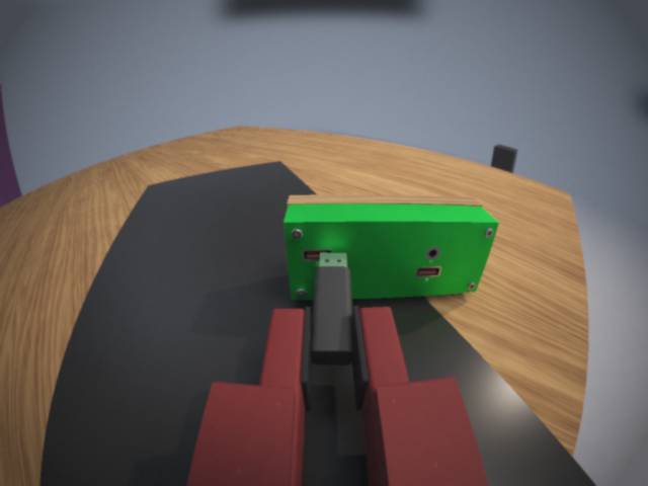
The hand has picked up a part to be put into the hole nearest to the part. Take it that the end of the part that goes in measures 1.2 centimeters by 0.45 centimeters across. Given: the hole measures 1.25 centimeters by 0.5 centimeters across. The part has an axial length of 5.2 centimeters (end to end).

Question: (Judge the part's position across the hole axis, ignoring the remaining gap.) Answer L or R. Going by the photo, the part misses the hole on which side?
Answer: R
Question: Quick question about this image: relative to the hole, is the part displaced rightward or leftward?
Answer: It's displaced rightward.
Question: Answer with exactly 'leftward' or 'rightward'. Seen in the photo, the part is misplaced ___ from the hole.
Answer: rightward
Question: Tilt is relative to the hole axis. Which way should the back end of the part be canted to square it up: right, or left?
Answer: It should be canted right.
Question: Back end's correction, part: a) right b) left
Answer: a
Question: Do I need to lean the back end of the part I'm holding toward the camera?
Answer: Yes.
